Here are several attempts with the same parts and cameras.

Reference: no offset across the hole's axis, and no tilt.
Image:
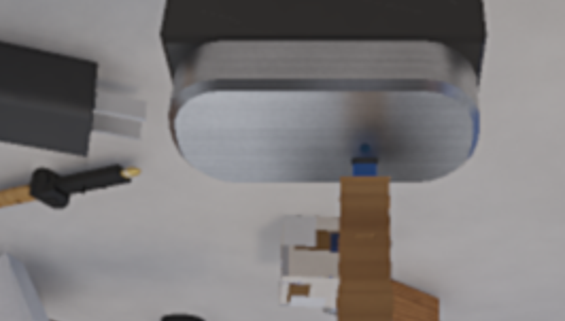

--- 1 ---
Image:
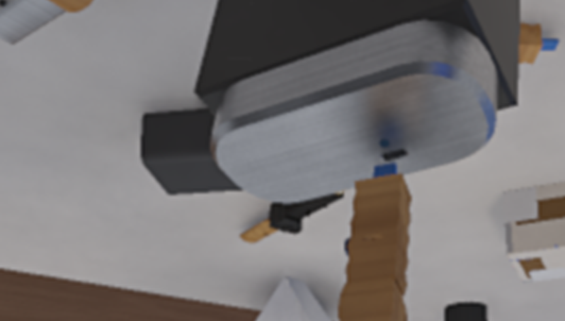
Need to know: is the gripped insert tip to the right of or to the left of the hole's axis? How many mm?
1.4 mm left
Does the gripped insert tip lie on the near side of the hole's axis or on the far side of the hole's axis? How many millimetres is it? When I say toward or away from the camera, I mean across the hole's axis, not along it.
0.4 mm to the far side
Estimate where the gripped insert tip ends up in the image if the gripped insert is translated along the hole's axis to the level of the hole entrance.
[386, 156]
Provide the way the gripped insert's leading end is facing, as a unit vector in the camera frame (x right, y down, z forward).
[0.07, -0.87, 0.49]
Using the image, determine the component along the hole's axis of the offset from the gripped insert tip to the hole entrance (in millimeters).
2.5

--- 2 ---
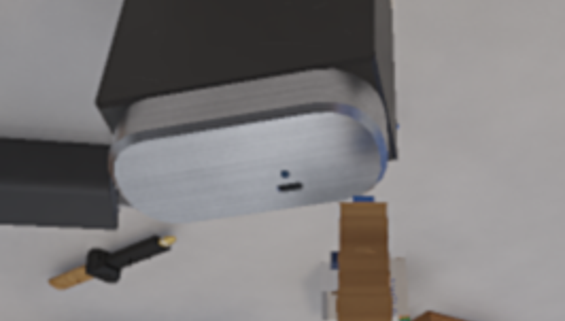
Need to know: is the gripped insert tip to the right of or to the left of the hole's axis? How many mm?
15.2 mm right
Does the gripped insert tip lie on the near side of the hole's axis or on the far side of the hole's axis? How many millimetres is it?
4.7 mm to the near side
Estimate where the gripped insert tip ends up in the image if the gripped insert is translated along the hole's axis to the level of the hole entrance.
[363, 174]
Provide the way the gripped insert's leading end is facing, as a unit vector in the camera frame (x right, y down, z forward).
[-0.01, -0.75, 0.66]
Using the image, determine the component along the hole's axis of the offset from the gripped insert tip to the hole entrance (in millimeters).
6.8

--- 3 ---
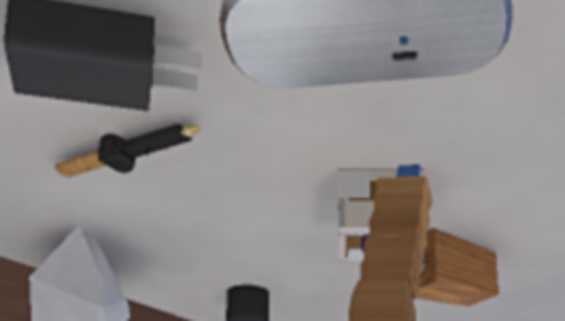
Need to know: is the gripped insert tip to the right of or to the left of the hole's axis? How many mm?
0.2 mm right
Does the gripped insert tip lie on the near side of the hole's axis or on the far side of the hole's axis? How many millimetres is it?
4.0 mm to the far side
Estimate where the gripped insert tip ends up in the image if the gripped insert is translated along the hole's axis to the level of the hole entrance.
[406, 71]
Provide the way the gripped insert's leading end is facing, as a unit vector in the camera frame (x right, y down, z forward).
[0.16, -0.86, 0.48]
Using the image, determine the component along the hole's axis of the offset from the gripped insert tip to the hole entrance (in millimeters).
26.3

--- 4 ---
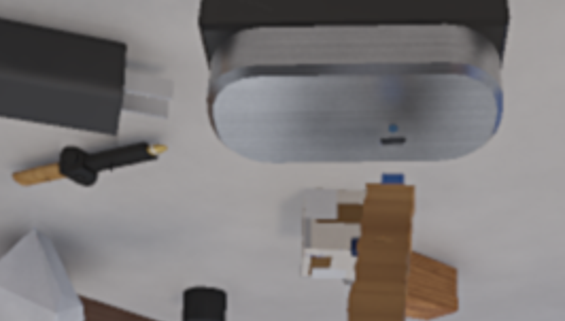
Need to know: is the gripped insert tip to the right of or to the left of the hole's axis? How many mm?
0.1 mm left
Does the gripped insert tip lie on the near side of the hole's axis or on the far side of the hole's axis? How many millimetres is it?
1.6 mm to the near side
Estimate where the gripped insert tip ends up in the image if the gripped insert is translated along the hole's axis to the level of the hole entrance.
[392, 136]
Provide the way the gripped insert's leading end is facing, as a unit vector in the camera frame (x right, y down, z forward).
[0.10, -0.84, 0.54]
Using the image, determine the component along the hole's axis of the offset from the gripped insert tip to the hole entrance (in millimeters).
10.0

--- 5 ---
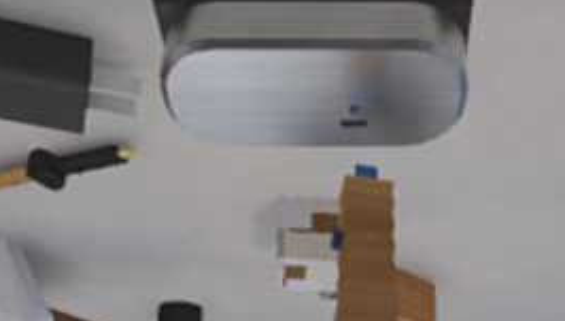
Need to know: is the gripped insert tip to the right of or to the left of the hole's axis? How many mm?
2.3 mm right
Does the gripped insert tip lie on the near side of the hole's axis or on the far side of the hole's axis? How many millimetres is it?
2.5 mm to the far side
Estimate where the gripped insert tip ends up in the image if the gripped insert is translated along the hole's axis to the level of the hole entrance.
[366, 133]
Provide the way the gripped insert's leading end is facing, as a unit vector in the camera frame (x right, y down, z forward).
[0.00, -0.86, 0.50]
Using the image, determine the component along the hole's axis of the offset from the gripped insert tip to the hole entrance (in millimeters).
8.8

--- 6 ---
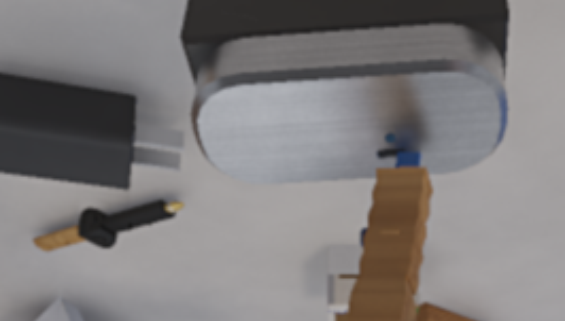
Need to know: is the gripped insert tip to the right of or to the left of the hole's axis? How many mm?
3.4 mm right
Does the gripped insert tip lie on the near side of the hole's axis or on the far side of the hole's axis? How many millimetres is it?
0.3 mm to the near side
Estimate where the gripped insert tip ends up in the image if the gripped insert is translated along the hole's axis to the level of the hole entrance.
[409, 151]
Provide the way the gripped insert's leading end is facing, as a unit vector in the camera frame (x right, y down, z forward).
[0.16, -0.90, 0.40]
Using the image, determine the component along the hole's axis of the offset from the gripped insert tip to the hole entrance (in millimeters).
0.6

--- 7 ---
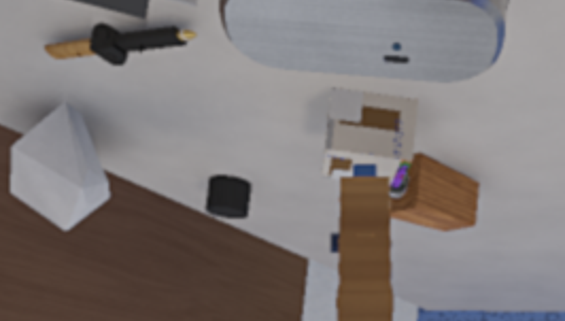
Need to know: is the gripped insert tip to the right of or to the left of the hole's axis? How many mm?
3.7 mm left
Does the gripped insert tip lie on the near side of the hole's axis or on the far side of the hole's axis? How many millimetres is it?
3.4 mm to the near side
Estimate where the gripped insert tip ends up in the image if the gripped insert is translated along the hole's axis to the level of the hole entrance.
[380, 46]
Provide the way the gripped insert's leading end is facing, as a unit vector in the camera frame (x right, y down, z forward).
[0.00, -0.87, 0.50]
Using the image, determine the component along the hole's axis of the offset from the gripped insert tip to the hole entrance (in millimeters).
29.0
